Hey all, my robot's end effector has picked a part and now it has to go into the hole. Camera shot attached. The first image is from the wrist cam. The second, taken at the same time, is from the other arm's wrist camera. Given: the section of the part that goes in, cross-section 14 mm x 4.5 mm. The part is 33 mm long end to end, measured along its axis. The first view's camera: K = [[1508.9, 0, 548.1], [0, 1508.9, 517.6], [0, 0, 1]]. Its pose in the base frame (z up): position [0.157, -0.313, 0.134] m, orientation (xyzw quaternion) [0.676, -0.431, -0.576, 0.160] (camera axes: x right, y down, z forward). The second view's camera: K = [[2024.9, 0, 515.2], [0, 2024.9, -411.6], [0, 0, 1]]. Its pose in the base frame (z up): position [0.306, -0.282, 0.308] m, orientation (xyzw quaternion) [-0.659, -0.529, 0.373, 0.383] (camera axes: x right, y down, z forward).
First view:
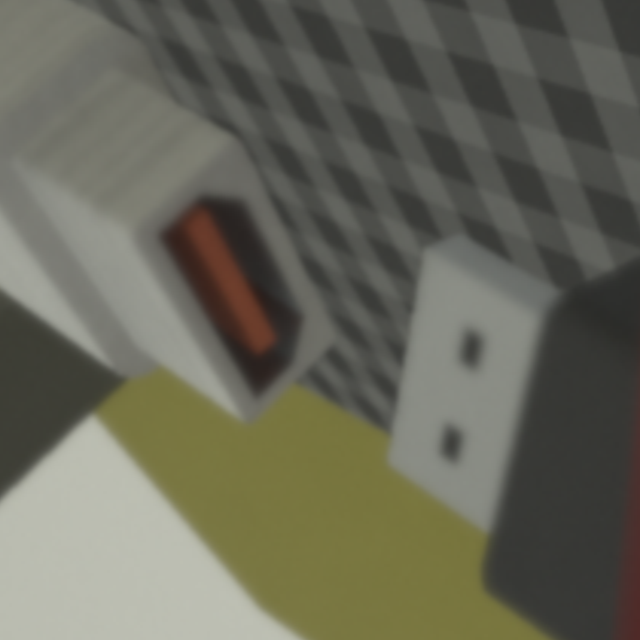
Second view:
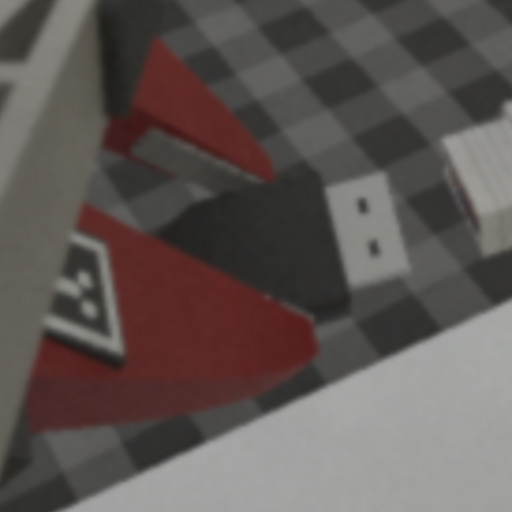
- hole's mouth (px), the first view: (243, 292)
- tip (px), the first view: (430, 346)
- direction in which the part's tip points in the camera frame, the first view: [-0.76, -0.52, 0.39]
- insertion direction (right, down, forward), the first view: [-0.75, -0.49, 0.44]
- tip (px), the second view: (397, 224)
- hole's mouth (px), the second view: (462, 196)
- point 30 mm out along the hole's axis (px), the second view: (253, 263)
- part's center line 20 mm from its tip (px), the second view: (258, 263)
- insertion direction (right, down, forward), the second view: [0.94, -0.22, 0.27]
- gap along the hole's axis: 8.9 mm
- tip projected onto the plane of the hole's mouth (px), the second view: (457, 204)
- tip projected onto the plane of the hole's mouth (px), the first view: (320, 278)
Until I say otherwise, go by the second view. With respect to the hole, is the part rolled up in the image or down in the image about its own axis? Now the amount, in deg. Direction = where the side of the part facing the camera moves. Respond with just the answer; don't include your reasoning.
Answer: down, 30°
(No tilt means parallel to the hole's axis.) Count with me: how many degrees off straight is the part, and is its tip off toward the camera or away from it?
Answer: 3 degrees, toward the camera.
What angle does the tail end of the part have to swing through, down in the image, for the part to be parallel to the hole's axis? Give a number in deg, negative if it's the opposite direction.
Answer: 2
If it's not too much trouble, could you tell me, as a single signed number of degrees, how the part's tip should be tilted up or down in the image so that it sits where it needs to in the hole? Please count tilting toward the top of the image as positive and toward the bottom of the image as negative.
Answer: +2°
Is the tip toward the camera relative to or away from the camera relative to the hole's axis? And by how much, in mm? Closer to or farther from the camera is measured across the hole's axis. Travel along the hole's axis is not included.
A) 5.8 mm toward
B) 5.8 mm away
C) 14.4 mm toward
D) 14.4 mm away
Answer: B
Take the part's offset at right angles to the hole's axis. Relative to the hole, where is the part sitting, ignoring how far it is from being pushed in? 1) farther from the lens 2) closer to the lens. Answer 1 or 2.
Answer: 1
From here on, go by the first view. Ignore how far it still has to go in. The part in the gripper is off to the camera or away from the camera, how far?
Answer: Away from the camera, 5.0 mm.
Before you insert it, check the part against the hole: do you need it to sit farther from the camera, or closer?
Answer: Closer
